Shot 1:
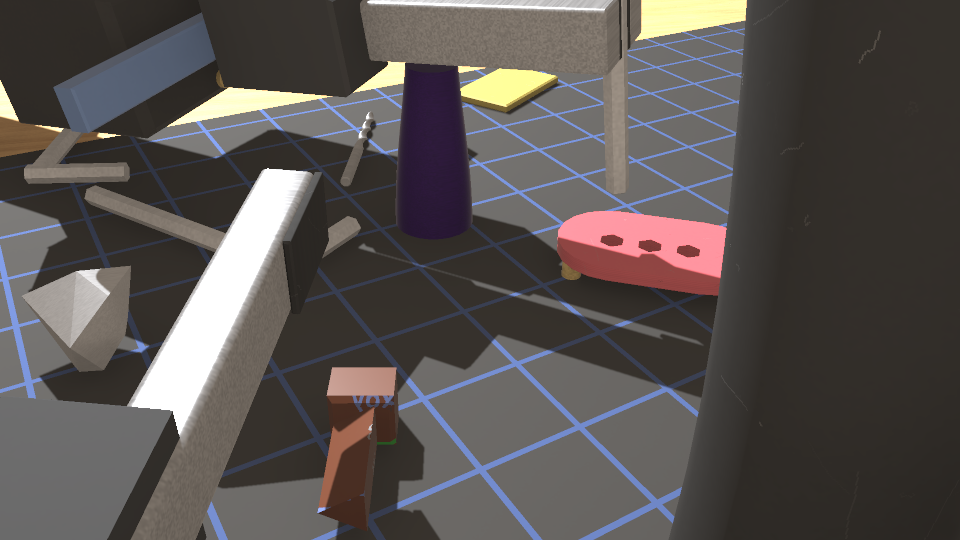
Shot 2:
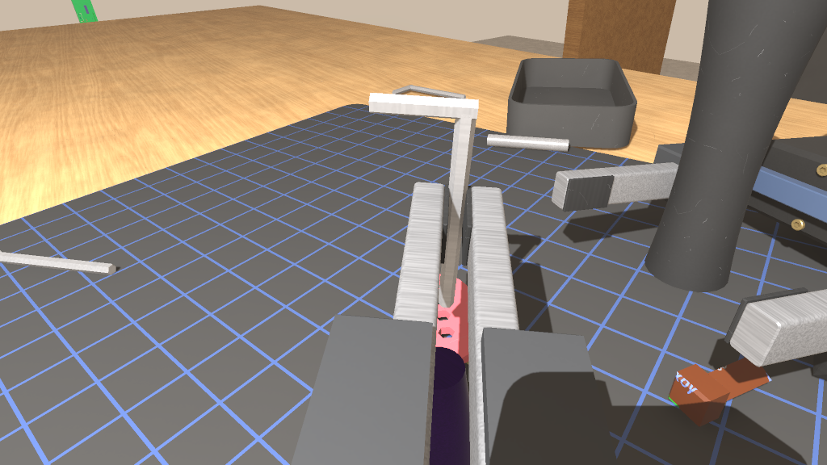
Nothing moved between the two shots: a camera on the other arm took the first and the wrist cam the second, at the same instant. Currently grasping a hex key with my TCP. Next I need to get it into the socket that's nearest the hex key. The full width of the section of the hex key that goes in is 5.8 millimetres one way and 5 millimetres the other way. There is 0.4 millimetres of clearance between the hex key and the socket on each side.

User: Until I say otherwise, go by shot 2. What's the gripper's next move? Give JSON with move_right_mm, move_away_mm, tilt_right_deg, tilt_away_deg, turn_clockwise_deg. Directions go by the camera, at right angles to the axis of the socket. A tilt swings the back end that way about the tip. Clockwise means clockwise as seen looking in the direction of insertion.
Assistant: {"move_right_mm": 0.1, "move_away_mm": 0.0, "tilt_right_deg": -5, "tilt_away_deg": 6, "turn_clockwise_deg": -10}
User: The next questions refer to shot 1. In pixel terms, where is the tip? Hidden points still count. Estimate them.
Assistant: (617, 189)
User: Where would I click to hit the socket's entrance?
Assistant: (611, 240)
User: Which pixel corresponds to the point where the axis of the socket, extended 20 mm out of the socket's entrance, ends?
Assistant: (619, 170)
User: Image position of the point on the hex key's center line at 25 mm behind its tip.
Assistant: (615, 96)
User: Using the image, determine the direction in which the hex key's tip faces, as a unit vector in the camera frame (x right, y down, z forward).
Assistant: [0.11, 0.82, 0.56]
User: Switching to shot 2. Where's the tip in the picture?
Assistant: (445, 303)
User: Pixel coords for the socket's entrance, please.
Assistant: (446, 332)
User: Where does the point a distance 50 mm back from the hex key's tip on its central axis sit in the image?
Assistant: (458, 187)
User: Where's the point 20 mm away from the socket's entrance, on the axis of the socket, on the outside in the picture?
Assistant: (445, 291)
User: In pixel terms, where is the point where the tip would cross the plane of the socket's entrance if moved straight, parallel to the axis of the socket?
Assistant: (446, 332)
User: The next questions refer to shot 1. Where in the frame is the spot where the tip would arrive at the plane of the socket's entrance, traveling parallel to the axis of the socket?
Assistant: (611, 240)
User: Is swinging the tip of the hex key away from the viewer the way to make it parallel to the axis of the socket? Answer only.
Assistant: No
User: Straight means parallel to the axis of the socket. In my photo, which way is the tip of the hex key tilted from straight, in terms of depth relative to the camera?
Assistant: Away from the camera
